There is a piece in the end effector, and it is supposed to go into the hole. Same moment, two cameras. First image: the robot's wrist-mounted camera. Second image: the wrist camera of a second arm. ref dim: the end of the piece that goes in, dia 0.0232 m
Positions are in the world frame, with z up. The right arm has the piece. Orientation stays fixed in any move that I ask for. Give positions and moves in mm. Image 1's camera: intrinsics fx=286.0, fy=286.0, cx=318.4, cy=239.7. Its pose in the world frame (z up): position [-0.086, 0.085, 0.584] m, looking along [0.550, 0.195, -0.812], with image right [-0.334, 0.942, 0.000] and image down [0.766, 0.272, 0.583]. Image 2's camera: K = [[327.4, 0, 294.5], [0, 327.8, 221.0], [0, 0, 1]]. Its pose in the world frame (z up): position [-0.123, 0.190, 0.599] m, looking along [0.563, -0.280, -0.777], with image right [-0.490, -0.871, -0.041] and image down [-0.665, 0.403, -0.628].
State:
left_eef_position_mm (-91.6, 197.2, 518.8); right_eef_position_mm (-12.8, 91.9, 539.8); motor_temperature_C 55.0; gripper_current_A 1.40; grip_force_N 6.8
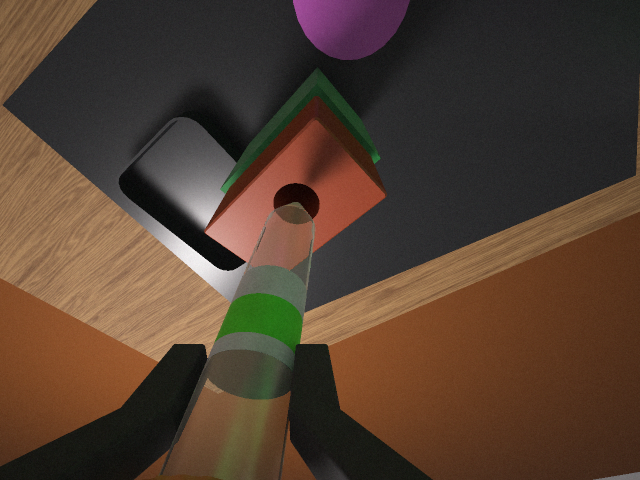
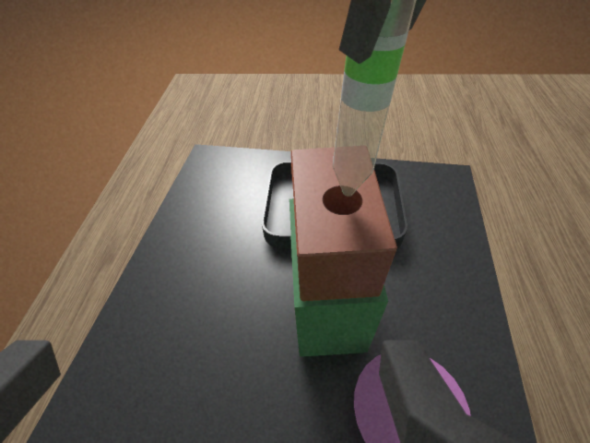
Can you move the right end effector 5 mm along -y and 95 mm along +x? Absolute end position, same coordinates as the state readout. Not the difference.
(82.2, 86.9, 539.8)
